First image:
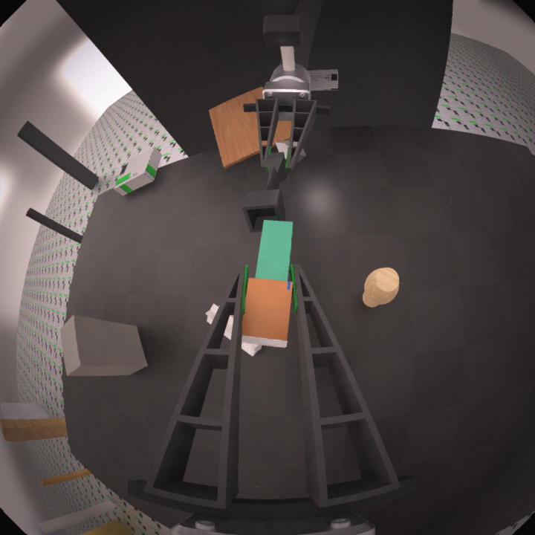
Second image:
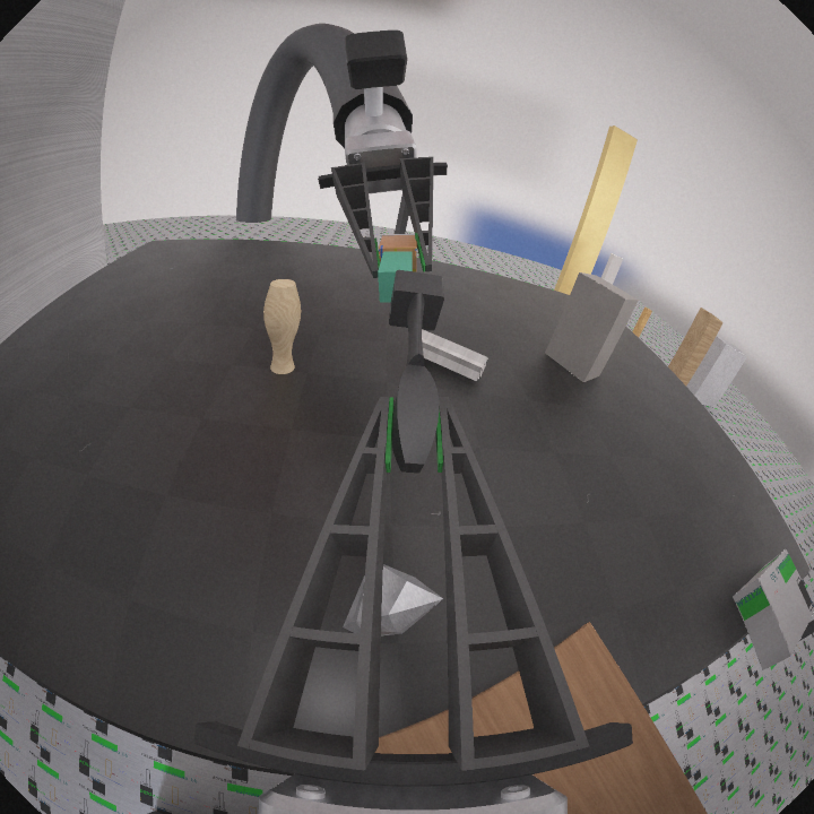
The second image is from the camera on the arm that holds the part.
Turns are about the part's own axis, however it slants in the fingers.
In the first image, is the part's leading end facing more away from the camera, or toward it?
toward
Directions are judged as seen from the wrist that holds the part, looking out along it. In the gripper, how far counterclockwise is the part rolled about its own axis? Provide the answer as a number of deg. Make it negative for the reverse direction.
-9.8
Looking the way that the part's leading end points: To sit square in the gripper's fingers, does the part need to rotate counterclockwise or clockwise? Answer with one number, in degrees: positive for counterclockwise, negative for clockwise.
9.8
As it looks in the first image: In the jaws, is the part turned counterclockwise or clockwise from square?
counterclockwise
